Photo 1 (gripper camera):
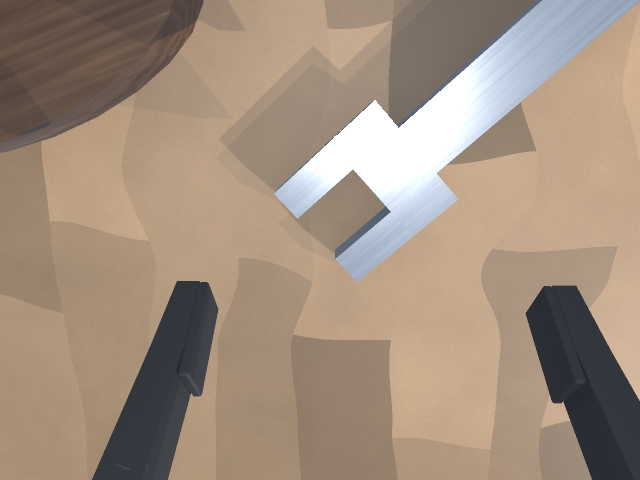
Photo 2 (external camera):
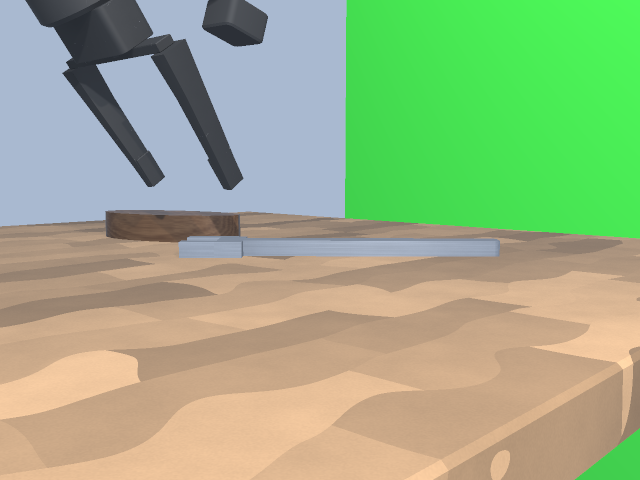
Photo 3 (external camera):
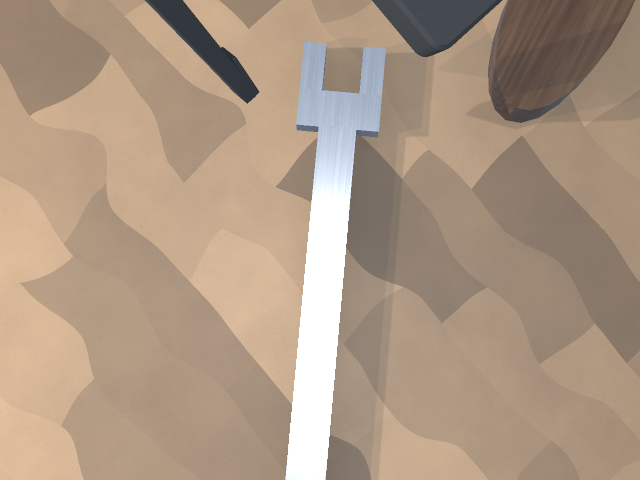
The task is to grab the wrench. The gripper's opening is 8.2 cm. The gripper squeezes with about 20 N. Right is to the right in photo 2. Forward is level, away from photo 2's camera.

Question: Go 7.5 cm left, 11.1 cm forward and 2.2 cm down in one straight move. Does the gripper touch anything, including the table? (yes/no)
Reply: no
